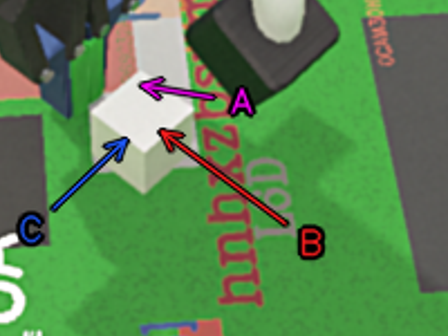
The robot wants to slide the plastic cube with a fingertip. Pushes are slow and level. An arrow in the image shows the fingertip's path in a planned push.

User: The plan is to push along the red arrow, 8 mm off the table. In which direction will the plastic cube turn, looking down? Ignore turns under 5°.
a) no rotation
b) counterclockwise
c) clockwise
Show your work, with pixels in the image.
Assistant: The push goes from (285, 223) to (162, 131).
In the image, it goes mostly left.
The center of mass is at (142, 132). Projected to the push's height, it's at (142, 139).
The push's line passes above the center of mass.
Pushing left, above the center of mass, turns it counterclockwise.
Answer: b
